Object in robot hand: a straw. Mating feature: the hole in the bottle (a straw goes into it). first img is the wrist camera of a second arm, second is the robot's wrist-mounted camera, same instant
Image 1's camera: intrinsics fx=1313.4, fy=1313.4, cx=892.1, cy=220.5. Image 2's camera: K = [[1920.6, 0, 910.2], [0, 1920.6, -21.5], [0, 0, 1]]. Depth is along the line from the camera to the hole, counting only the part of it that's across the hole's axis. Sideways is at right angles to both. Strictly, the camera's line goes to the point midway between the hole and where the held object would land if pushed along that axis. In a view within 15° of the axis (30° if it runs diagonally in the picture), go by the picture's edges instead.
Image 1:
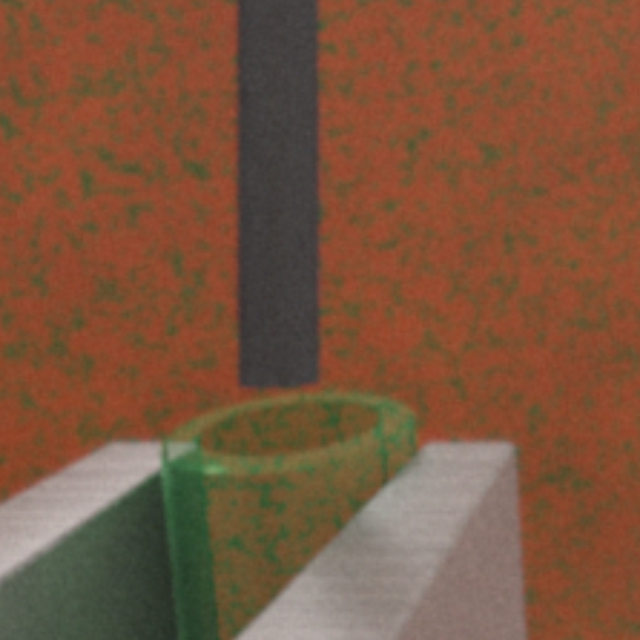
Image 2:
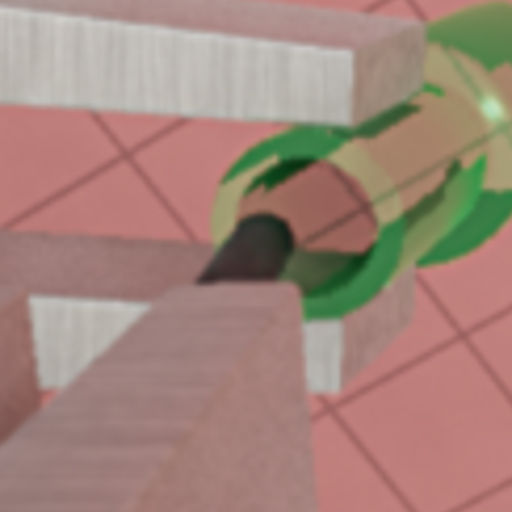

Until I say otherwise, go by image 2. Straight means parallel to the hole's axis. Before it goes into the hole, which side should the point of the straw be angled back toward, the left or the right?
It should be angled back toward the right.
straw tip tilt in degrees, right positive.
-11
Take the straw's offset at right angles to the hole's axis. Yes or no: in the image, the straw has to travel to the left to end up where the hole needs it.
No
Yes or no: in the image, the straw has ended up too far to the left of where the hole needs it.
Yes
